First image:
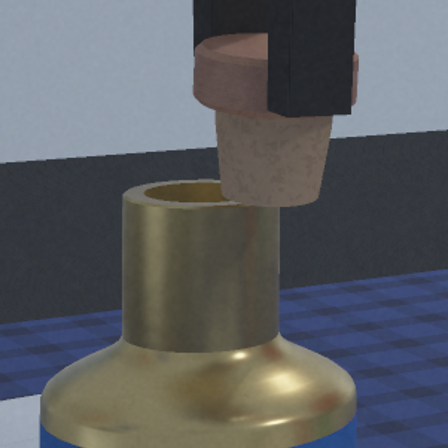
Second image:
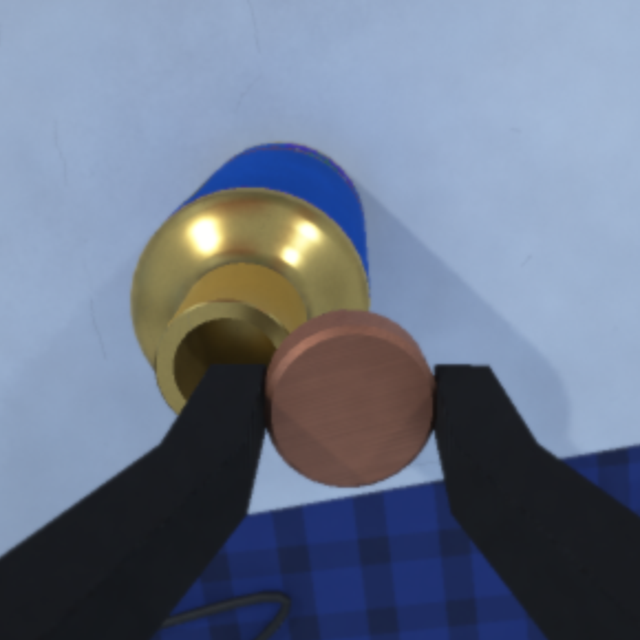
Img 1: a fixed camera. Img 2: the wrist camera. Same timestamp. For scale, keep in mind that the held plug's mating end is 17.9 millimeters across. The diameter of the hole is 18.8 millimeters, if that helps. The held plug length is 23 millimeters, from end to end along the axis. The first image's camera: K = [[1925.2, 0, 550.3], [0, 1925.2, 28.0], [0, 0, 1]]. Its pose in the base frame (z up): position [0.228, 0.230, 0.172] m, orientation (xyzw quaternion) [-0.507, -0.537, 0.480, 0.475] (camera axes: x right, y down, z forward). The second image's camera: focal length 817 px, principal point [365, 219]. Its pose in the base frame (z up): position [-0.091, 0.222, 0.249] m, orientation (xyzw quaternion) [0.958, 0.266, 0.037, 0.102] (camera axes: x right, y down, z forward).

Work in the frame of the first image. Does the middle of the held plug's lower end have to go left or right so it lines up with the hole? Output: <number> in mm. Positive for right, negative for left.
-11
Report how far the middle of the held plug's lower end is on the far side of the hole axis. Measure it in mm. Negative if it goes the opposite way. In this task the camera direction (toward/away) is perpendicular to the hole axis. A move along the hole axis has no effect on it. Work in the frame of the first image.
-17
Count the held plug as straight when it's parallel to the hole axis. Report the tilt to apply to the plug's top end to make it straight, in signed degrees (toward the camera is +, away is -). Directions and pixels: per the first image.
-4°
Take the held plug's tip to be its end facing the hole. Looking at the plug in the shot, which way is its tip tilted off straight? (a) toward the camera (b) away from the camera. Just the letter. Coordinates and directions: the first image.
b
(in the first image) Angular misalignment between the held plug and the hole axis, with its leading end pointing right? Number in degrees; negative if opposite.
-2
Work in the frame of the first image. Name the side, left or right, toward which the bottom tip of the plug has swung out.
left
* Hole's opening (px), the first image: [202, 192]
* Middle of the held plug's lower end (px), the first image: [270, 194]
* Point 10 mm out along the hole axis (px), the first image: [202, 131]
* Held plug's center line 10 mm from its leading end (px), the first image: [273, 131]
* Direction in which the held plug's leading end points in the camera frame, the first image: [-0.07, 0.98, 0.16]
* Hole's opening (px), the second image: [227, 369]
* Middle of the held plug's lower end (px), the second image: [340, 351]
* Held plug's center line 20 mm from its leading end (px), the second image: [350, 401]
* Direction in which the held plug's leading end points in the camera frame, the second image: [-0.10, -0.21, 0.97]
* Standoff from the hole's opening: 3 mm
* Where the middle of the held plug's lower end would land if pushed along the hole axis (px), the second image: [341, 345]
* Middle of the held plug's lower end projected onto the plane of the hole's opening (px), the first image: [270, 211]
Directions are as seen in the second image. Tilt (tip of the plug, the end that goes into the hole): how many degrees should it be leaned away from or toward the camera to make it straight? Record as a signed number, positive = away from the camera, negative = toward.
-2°
